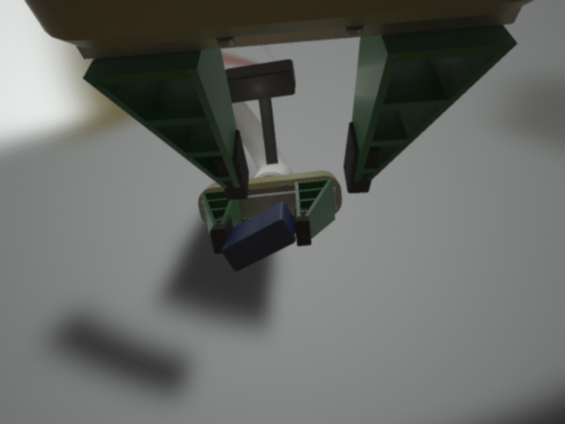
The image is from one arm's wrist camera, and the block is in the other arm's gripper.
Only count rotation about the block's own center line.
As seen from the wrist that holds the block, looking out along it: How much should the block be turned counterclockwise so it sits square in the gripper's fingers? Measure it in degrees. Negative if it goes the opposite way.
23
